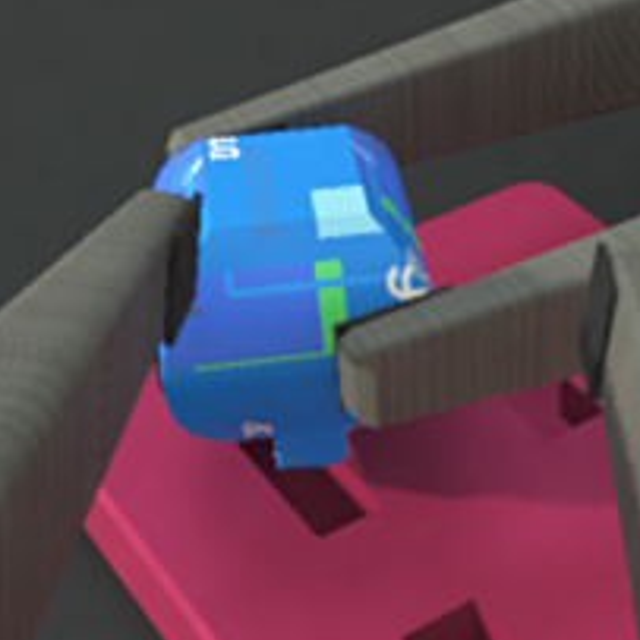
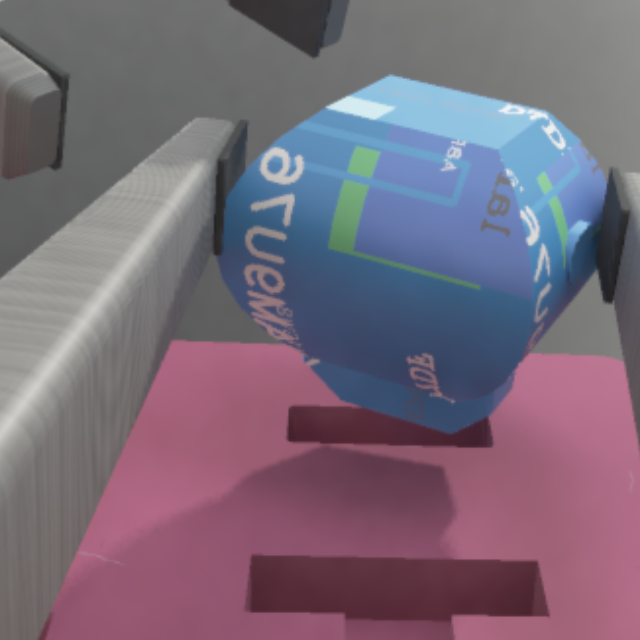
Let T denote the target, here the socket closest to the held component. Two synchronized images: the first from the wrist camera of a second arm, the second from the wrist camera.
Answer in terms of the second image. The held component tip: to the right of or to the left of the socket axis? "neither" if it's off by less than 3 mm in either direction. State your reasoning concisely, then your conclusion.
Leading end at (403, 407), socket at (390, 426)
Gap along the axis ≈ 4.2 mm
Pushed straight in, it lands at (401, 434)
Its miss has a component of 12.3 px to the right
Scale that way ≈ 7.32 px/mm
Offset = 12.3 / 7.32 = 1.7 mm
Final answer: neither
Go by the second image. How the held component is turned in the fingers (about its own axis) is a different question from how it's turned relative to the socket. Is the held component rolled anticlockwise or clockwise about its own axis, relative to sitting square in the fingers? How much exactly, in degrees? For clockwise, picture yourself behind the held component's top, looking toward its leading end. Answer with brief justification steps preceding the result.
Across its leading end, its midline runs from (348, 391) to (460, 425)
Square in the fingers, that would run from (342, 400) to (464, 415)
So it's rolled about 20° clockwise
Final answer: Clockwise, 20 deg
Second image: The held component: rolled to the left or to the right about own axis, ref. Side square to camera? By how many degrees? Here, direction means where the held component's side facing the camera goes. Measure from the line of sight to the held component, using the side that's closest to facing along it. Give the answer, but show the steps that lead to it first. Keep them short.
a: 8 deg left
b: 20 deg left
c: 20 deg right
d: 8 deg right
Across its leading end, its midline runs from (348, 391) to (460, 425)
Square to the camera, that would run from (342, 400) to (464, 415)
So it's rolled about 20° to the left
Final answer: b
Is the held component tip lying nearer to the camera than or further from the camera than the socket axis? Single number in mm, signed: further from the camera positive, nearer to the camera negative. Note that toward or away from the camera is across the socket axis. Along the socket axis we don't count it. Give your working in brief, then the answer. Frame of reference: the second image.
The second image: leading end at (403, 407), socket at (390, 426)
The first image: leading end at (306, 430), socket at (299, 464)
Let g be the gap along the axis, d the offset away from the second image's camera, and s the offset to the right in the second image
s ≈ 1.7 mm
In the second image it looks 2.5 mm out along the axis: 0.88 g + 0.48 d = 2.5
In the first image it looks 1.4 mm across the axis (right is positive): -0.92 d - 0.4 s = 1.4
Solving: g = 4.1 mm, d = -2.3 mm
Final answer: -2.3
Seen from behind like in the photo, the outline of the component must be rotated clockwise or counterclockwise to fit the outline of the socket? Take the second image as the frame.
counterclockwise
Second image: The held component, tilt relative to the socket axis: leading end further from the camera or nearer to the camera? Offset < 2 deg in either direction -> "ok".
ok
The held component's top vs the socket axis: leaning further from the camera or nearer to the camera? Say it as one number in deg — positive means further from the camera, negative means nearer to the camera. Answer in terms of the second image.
-1
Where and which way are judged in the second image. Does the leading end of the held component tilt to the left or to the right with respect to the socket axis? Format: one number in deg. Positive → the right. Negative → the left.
-3
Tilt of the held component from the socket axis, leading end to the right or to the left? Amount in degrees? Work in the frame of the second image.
Left, 3 deg
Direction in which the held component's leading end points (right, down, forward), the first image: [0.02, 0.76, 0.65]
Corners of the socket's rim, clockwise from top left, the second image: (289, 404), (487, 411), (494, 448), (285, 442)
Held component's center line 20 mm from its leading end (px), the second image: (420, 272)
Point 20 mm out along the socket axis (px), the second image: (397, 292)
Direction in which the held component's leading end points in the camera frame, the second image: [-0.13, 0.89, 0.43]
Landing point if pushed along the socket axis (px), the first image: (308, 451)
